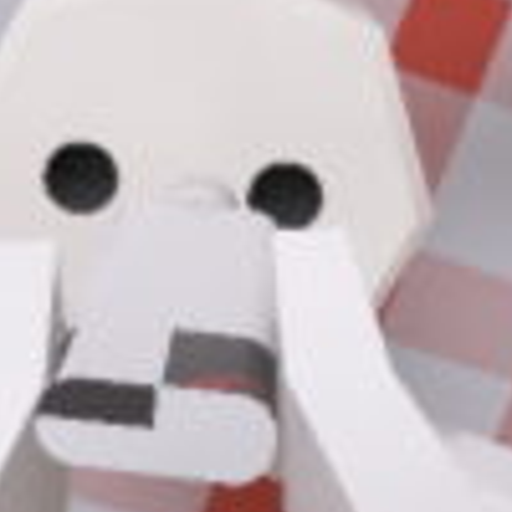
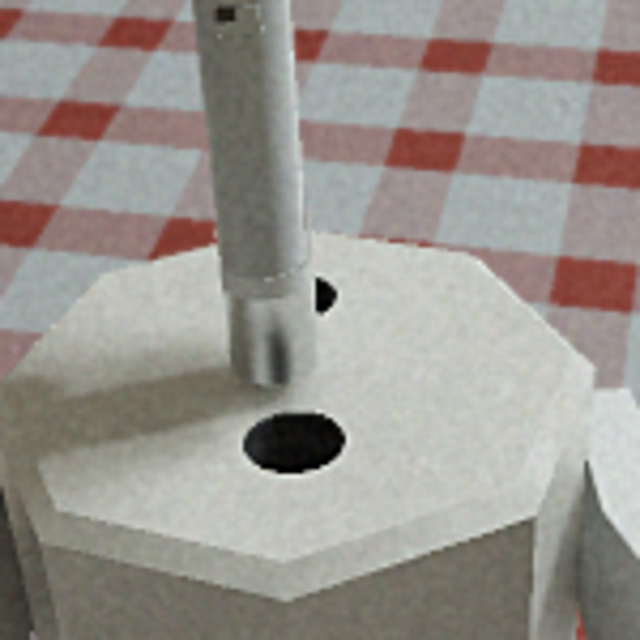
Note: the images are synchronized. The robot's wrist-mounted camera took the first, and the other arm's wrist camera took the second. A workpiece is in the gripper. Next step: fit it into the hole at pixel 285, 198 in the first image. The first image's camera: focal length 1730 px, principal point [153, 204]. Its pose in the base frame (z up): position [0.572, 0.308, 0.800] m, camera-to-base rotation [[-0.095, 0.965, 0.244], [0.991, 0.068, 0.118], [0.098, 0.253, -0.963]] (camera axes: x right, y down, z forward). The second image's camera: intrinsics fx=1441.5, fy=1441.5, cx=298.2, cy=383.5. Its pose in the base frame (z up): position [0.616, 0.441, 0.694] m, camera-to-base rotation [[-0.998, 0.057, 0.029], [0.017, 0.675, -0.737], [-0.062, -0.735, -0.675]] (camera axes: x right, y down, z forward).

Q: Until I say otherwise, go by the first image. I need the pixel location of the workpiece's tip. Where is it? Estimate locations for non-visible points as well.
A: [201, 207]

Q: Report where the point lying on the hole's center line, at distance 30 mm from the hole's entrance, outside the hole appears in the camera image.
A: [299, 267]

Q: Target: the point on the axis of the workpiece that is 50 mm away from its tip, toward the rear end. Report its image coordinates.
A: [174, 340]

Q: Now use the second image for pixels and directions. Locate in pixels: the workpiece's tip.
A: [275, 362]

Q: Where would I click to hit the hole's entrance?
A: [294, 441]

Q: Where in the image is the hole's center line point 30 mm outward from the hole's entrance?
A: [270, 137]

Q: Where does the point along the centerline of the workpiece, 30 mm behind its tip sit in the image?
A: [248, 58]

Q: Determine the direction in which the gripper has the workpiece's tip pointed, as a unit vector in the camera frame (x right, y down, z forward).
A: [0.07, 0.84, 0.54]

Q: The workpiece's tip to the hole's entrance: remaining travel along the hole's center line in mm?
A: 2.0 mm

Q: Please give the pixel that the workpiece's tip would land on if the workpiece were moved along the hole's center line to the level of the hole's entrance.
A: [276, 379]

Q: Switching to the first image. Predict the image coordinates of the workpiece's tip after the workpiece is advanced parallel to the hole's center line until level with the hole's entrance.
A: [201, 203]

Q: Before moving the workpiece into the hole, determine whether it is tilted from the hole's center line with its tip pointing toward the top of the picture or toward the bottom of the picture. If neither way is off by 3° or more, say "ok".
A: ok

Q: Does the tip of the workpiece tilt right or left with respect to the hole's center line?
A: right

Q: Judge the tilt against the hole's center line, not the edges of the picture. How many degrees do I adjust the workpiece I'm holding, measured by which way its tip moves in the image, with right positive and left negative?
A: -3°

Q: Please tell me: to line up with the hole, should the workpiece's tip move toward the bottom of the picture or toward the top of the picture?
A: up

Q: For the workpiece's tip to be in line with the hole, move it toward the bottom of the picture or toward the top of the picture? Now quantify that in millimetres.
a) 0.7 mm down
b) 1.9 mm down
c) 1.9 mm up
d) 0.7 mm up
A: d
